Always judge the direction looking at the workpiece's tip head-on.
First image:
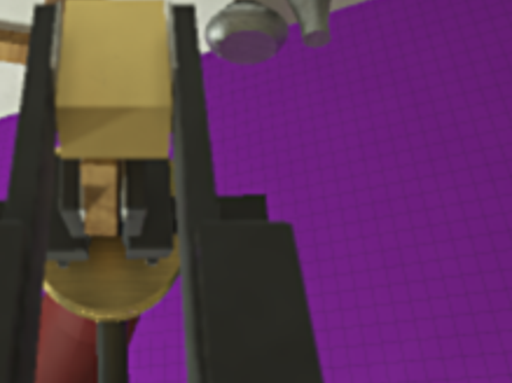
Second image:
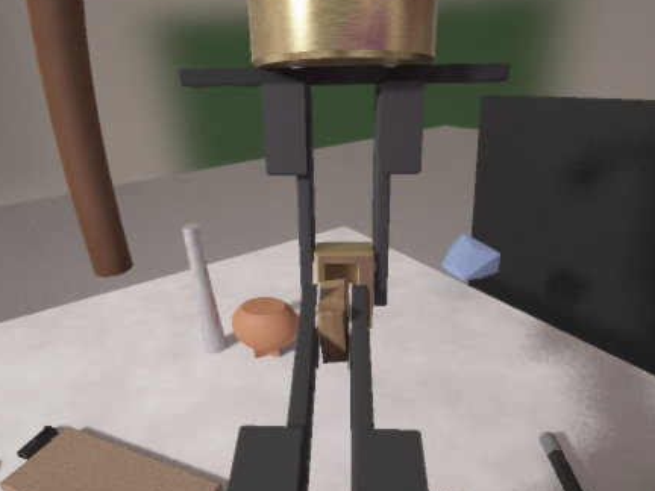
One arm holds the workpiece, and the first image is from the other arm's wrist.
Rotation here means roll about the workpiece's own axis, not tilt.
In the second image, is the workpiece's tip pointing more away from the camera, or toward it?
away
